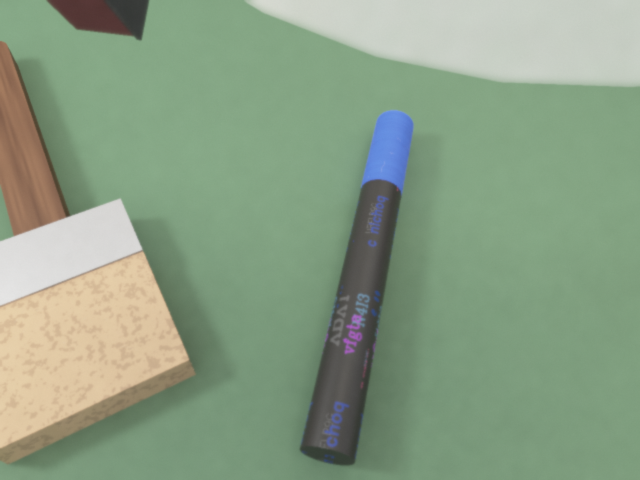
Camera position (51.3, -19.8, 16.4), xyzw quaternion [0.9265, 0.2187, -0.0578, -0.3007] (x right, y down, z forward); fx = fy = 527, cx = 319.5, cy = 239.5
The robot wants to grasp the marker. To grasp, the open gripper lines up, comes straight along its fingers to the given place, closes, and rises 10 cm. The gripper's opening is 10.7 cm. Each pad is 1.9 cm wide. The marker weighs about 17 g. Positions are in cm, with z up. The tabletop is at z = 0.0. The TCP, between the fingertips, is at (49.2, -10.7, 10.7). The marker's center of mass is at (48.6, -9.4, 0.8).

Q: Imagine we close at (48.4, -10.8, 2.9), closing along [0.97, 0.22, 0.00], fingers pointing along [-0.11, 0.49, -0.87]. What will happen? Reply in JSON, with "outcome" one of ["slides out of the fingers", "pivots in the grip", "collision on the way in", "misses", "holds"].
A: {"outcome": "misses"}
